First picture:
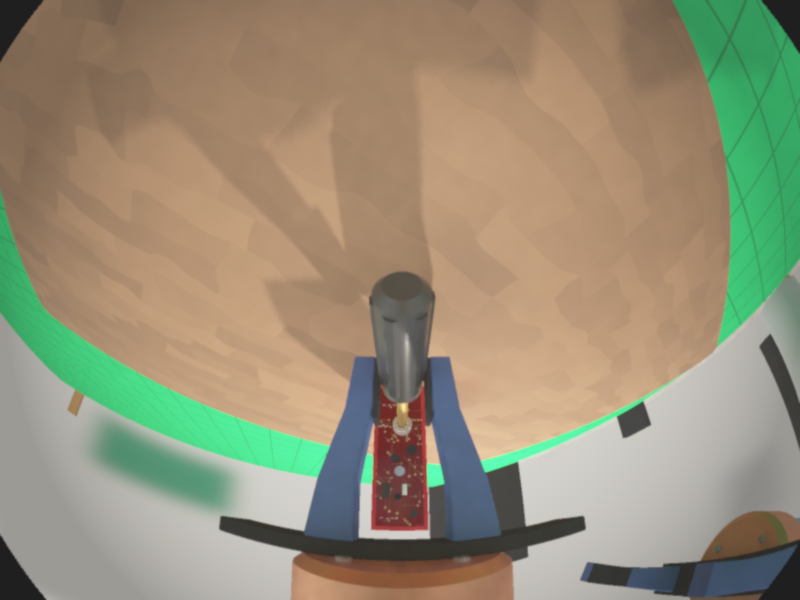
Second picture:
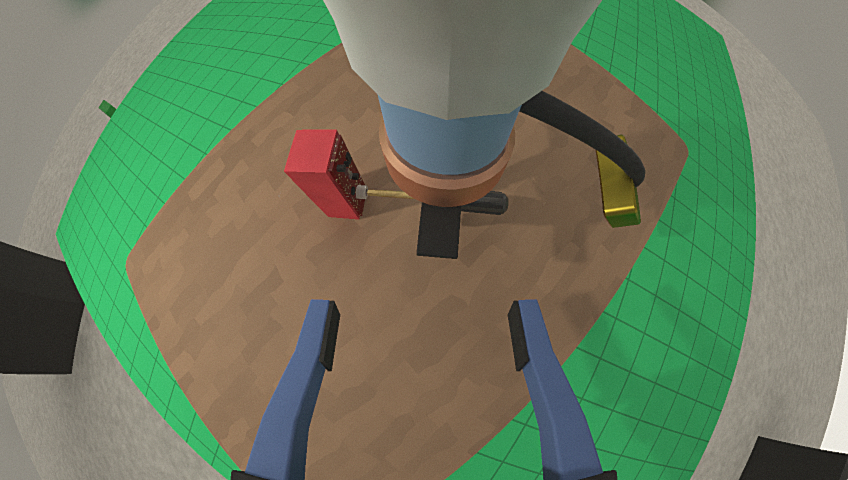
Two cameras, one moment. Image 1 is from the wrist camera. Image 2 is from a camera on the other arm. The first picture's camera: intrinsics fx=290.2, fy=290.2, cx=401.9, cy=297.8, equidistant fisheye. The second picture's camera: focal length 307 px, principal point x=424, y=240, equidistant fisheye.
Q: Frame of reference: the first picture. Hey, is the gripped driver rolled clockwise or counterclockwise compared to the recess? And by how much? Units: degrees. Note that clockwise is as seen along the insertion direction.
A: Can't tell exactly from this view: probably between 5° clockwise and 23° counterclockwise. A closer look or another angle would help.
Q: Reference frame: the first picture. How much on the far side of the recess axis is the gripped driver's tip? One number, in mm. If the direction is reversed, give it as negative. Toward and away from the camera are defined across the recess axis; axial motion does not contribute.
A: 0.0
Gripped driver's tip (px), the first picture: x=402, y=422
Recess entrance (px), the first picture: x=402, y=423
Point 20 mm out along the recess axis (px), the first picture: x=402, y=412
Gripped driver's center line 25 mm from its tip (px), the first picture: x=402, y=408
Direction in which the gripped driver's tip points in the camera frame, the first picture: [0.00, 0.68, 0.73]
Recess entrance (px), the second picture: x=366, y=192
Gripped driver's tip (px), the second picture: x=367, y=192
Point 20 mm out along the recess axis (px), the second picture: x=389, y=194
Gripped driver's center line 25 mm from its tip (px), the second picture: x=396, y=194
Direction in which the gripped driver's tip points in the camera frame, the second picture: [-0.99, -0.09, 0.05]
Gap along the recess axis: 1.1 mm
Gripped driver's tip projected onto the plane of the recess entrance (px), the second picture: x=366, y=192
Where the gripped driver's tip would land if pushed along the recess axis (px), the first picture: x=402, y=423
